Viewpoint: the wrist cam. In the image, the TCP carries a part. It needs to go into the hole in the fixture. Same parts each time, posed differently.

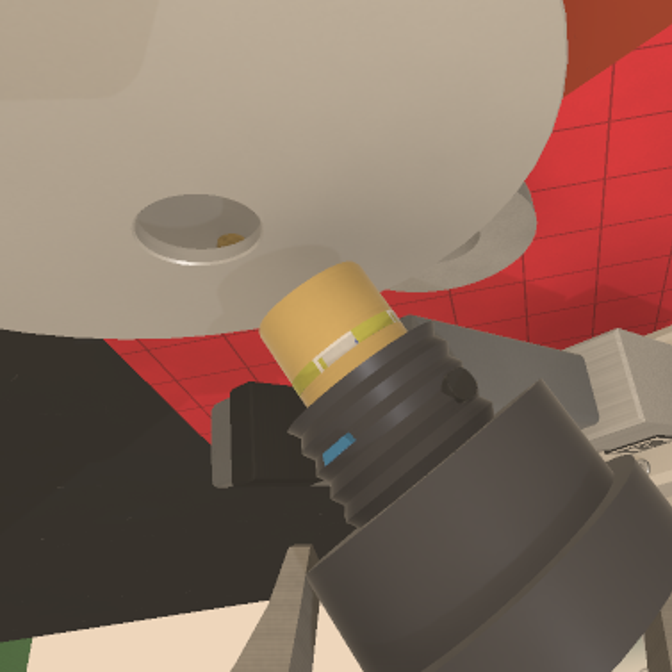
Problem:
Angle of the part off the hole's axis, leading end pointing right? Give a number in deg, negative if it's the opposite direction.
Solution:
-33
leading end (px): [308, 296]
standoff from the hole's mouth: 9.1 mm

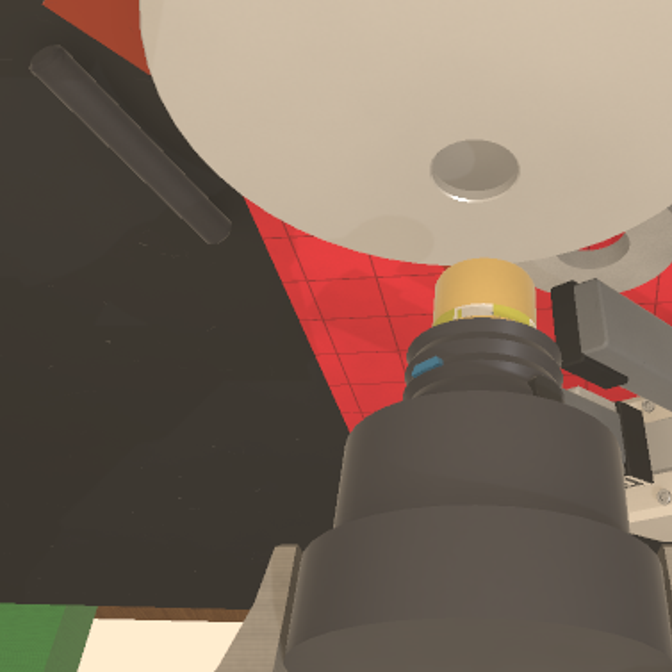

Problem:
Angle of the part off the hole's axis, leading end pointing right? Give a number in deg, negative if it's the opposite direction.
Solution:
1
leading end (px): [485, 286]
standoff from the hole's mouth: 28.2 mm

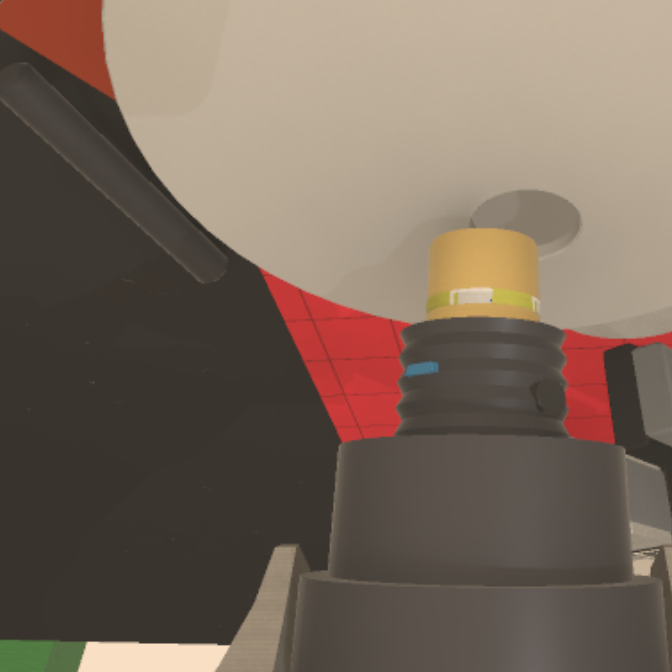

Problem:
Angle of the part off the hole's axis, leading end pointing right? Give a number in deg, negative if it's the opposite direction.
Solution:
1
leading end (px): [483, 245]
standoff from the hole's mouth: 3.9 mm

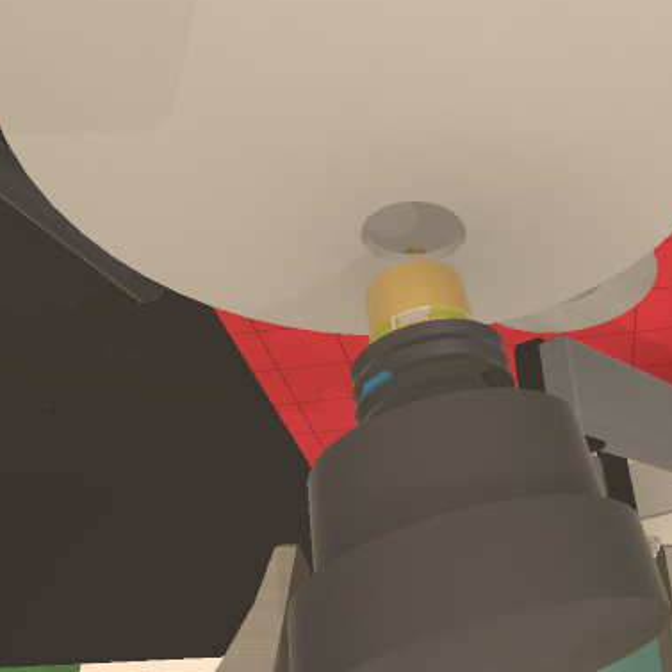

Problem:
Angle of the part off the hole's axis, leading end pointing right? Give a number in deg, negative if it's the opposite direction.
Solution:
-10
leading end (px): [414, 290]
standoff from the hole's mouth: 6.9 mm

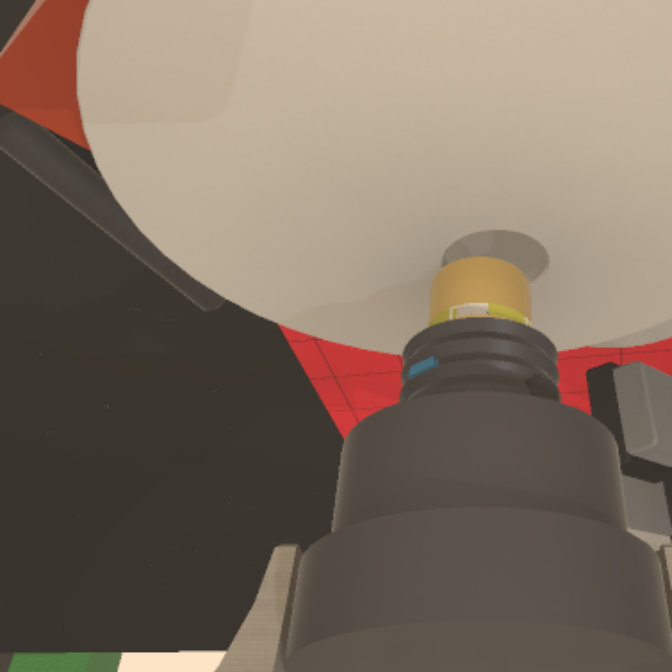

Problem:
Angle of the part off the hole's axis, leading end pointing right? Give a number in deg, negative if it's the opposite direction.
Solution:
1
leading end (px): [480, 285]
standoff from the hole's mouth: 0.9 mm

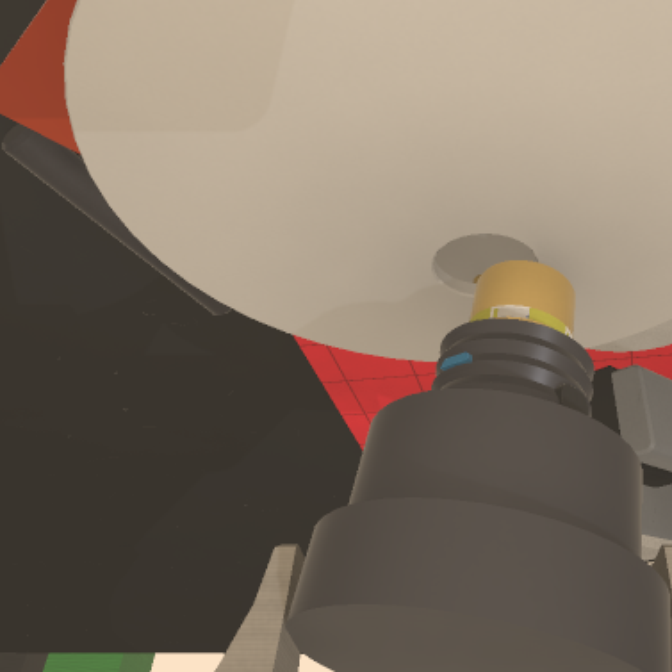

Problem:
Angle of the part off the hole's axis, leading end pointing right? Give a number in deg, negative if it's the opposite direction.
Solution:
9
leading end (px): [526, 289]
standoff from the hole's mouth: 1.4 mm

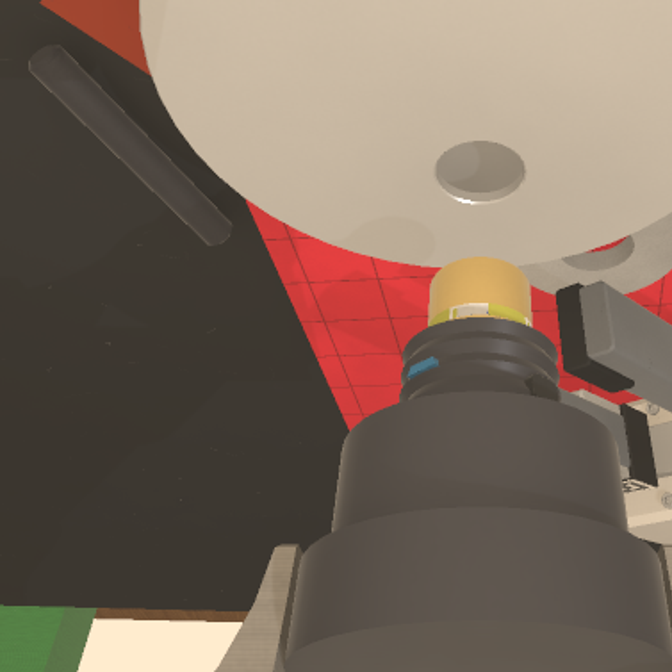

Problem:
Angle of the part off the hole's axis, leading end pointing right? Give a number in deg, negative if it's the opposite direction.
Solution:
0
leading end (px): [480, 285]
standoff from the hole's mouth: 26.3 mm

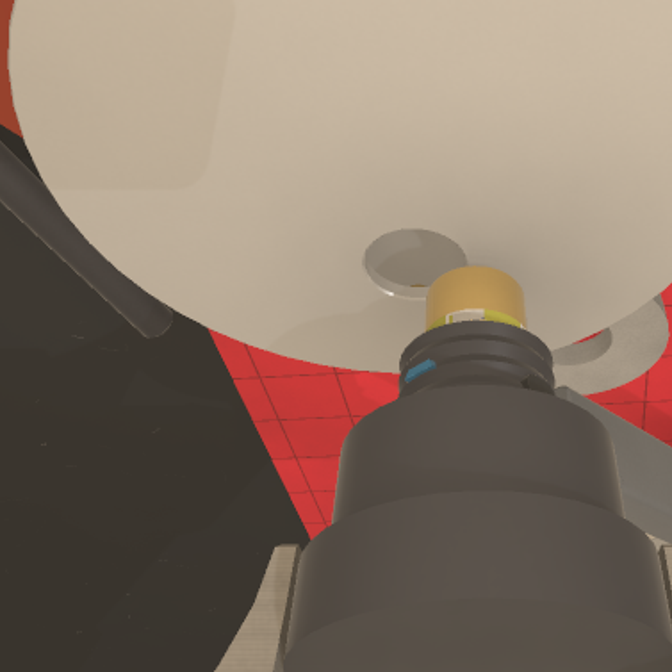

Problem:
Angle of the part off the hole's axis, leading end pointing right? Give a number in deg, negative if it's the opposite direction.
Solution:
-1
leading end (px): [475, 296]
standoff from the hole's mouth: 1.8 mm
